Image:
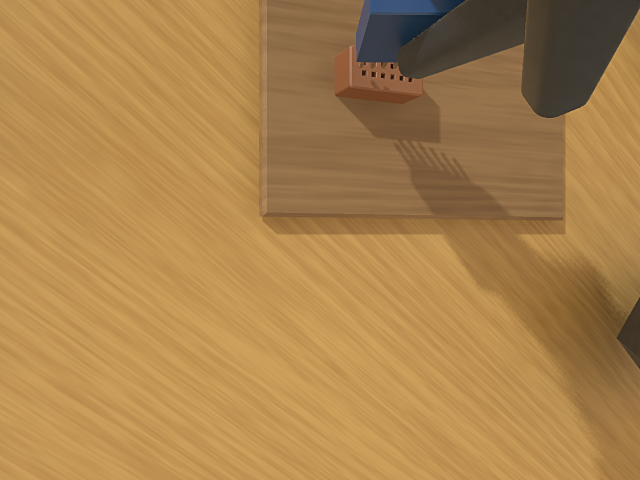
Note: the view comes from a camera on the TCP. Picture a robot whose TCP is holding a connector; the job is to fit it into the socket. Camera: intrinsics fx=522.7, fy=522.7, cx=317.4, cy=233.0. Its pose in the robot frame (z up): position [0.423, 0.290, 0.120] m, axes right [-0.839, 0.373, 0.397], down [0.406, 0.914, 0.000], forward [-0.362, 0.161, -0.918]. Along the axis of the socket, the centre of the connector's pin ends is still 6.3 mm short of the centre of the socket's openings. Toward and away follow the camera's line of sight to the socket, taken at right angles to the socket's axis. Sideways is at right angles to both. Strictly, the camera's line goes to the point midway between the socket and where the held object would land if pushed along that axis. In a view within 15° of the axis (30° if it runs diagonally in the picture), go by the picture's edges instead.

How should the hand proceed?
Swing the connector's back end 12° down in the image and 18° farther from the camera, pivoting on its leading end. Move the connector 1.9 mm down in the image and 3.0 mm farther from the camera. Then slide it straight in.
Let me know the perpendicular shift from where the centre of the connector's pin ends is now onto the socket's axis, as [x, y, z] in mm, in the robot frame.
[-3.3, 1.4, 0.0]
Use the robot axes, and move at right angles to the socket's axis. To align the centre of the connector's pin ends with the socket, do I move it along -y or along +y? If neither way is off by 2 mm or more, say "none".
none
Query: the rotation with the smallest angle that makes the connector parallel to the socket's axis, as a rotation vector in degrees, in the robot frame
[-10, -20, 0]
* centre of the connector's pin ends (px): (389, 60)
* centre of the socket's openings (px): (388, 70)
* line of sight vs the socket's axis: 35°
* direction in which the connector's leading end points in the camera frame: [-0.03, 0.01, 1.00]
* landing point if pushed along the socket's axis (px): (375, 69)
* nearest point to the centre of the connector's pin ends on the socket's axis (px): (402, 63)
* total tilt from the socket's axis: 22°
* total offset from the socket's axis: 3.6 mm
